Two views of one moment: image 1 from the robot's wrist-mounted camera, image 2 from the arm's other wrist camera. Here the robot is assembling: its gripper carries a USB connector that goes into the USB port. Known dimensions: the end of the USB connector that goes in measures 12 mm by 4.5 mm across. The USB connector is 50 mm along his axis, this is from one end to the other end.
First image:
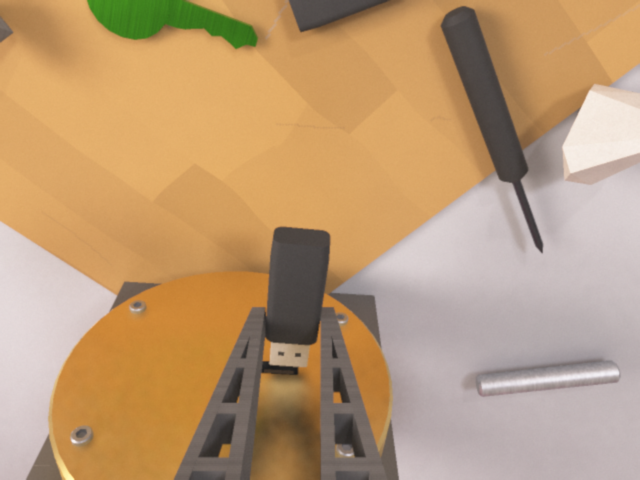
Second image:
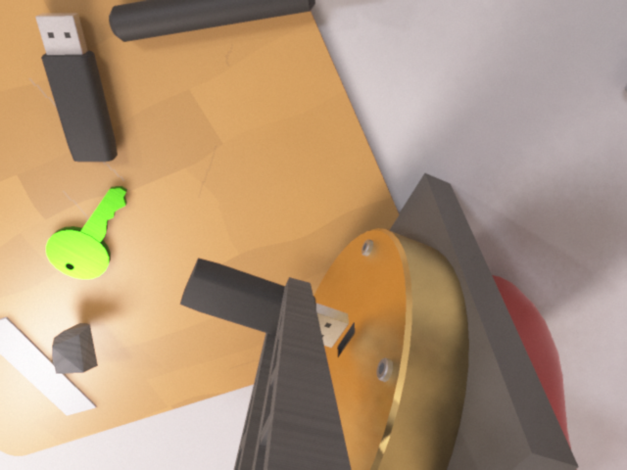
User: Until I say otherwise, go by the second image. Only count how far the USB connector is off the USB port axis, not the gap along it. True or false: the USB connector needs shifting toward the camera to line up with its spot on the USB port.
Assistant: False
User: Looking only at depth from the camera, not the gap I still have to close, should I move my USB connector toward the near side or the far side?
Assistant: Toward the far side.
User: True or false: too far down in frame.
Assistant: False
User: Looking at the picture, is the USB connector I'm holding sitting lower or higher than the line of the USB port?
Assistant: higher
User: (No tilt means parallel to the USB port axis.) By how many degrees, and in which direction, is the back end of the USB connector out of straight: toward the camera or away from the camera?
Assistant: 2°, toward the camera
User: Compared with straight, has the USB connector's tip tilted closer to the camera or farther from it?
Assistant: Farther from the camera.
